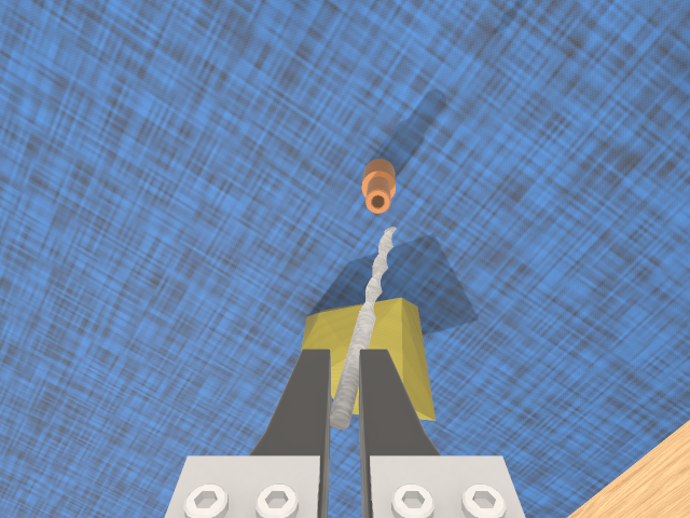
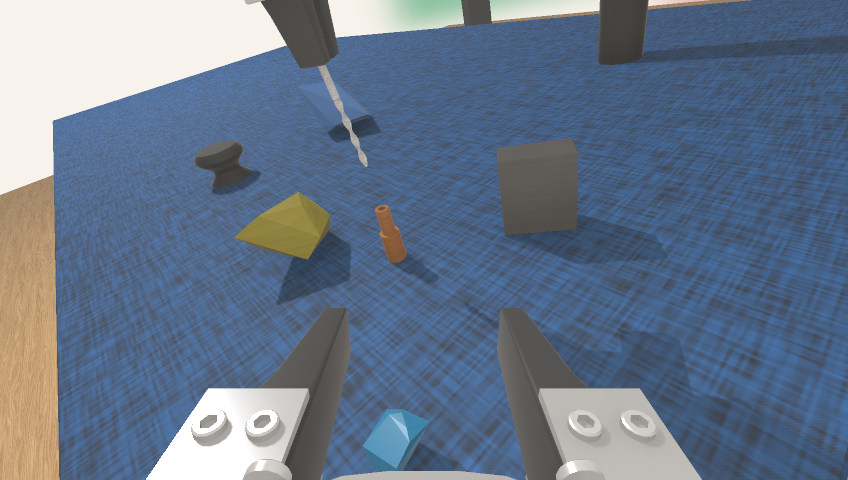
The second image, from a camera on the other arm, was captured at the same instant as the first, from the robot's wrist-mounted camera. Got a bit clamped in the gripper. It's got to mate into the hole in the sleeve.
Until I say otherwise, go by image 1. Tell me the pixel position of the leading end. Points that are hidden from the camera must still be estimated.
x=390, y=230

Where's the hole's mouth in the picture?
x=378, y=202

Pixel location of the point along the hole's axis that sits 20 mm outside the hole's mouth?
x=377, y=222

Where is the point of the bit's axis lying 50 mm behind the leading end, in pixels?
x=354, y=361

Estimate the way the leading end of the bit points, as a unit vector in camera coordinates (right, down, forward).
[0.21, -0.57, 0.79]

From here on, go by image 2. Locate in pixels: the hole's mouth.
x=381, y=208

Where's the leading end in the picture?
x=366, y=166

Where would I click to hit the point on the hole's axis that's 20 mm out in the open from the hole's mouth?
x=372, y=178

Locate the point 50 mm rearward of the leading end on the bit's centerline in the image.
x=324, y=71

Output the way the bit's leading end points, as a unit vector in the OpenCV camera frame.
[0.36, 0.85, 0.38]

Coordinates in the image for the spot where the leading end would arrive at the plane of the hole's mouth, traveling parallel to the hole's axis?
x=381, y=211

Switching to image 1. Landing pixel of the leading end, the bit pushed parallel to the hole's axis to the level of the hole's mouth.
x=389, y=199

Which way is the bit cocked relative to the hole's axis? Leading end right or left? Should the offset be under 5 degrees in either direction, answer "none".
right

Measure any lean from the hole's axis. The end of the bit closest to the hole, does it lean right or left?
It leans right.

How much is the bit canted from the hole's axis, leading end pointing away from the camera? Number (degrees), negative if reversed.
-11

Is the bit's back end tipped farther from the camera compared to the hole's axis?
yes

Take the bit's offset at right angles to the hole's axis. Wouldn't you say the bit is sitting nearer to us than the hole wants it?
Yes
